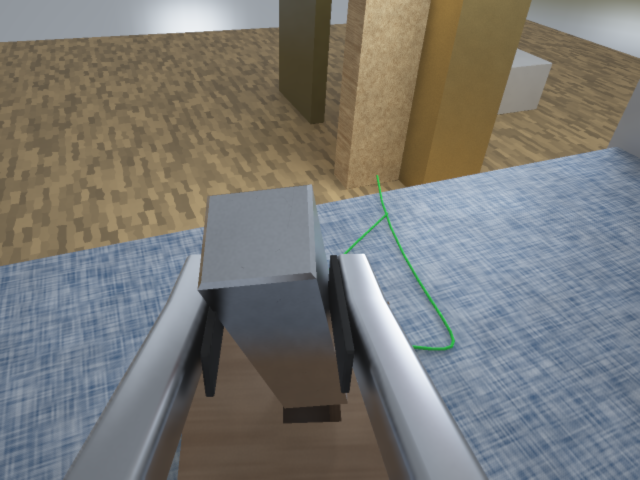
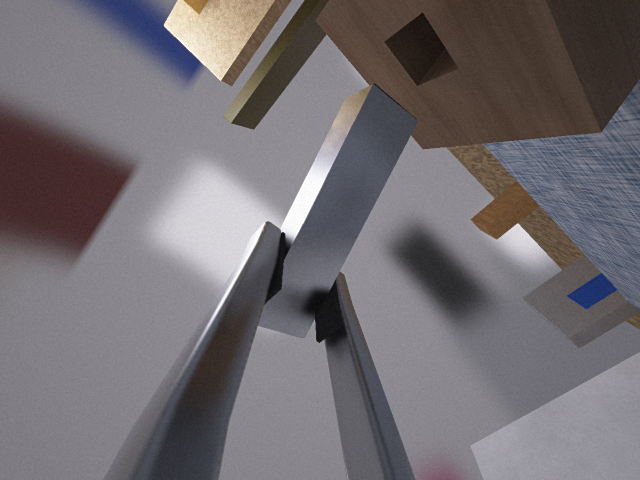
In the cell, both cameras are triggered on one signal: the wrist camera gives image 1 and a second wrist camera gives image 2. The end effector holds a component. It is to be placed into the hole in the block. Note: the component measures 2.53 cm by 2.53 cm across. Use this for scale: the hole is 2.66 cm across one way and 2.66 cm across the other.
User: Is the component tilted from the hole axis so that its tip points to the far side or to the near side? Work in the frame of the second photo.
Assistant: near side

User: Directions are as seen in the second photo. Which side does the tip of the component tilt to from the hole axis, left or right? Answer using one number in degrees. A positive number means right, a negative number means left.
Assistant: -10

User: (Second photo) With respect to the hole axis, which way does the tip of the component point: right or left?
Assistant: left

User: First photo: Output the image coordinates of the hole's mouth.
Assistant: x=311, y=392

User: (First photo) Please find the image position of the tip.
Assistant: x=315, y=375

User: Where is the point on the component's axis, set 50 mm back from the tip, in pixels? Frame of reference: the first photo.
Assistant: x=296, y=329

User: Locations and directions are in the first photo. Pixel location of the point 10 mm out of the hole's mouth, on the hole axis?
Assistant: x=312, y=386

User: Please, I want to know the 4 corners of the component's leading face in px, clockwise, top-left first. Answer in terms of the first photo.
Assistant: x=287, y=350, x=341, y=345, x=345, y=401, x=287, y=406

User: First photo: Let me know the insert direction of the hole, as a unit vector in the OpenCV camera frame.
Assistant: [-0.07, 0.53, 0.84]

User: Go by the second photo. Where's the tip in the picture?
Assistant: x=381, y=107

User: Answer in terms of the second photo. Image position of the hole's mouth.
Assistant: x=419, y=54

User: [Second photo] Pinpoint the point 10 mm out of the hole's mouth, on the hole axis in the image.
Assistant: x=406, y=72

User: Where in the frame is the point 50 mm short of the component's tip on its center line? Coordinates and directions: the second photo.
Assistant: x=329, y=208

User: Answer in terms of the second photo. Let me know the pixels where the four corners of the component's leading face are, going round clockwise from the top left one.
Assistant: x=349, y=97, x=375, y=83, x=416, y=118, x=385, y=125

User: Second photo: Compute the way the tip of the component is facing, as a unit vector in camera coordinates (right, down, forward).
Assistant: [0.46, -0.89, -0.07]

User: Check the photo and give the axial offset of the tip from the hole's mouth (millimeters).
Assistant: 29.5 mm

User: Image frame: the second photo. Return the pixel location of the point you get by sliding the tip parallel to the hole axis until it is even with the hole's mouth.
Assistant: x=420, y=54

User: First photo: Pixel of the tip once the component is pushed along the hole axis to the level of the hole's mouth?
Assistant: x=310, y=393
